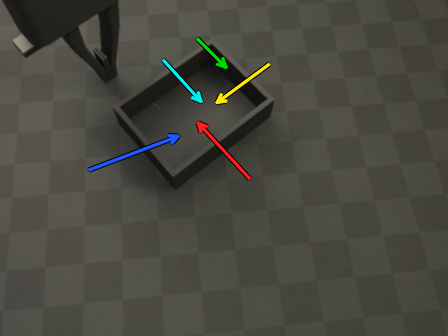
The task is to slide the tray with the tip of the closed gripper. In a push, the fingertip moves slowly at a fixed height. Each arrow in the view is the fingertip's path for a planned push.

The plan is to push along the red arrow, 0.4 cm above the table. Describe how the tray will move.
It slides along with almost no turn.
